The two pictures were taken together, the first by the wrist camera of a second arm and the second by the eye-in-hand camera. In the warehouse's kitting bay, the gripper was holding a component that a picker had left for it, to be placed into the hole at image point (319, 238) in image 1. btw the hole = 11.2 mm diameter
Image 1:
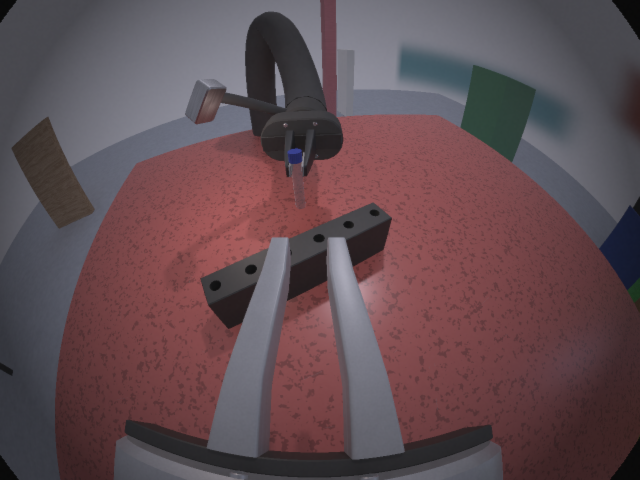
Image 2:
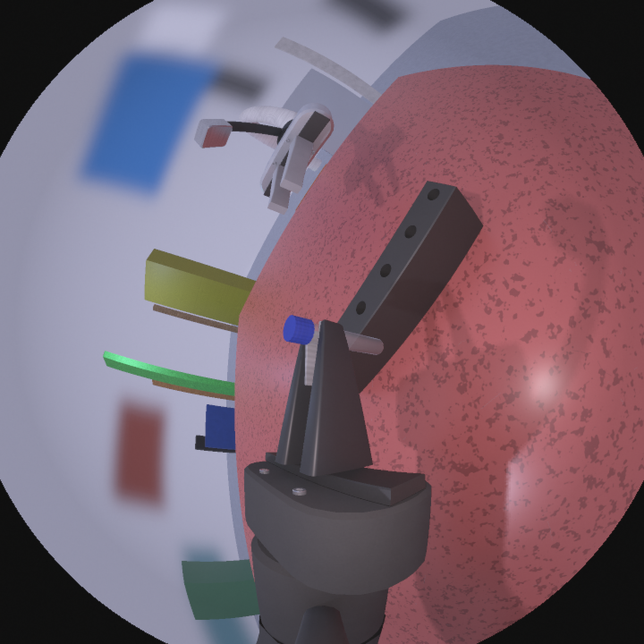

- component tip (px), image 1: (300, 206)
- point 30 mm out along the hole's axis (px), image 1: (318, 214)
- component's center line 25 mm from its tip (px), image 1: (298, 186)
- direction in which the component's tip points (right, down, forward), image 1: [0.06, 0.72, 0.70]
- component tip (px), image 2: (377, 347)
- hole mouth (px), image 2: (360, 307)
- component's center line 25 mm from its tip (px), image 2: (349, 341)
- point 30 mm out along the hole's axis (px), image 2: (330, 296)
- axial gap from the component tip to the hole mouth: 7.1 mm
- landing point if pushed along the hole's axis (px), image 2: (385, 348)
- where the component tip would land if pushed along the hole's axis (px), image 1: (301, 211)
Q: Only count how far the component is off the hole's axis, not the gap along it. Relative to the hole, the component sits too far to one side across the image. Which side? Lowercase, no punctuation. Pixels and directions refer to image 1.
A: left
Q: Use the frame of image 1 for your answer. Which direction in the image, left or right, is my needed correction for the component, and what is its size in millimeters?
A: Right, 16.1 mm
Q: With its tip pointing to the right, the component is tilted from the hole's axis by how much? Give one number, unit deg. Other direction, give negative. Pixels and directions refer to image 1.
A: +1
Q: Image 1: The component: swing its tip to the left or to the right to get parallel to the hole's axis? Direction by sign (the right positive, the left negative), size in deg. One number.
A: -1
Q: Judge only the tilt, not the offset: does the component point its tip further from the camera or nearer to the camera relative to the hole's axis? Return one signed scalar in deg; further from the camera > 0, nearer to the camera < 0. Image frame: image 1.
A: -3
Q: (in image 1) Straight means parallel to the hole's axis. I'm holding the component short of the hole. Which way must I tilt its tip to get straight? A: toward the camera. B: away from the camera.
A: B
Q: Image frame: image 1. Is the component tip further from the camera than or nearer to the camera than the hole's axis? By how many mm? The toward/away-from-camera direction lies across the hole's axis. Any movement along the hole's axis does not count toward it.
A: 40.8 mm further
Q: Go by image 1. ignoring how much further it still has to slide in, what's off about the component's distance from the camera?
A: it's too far
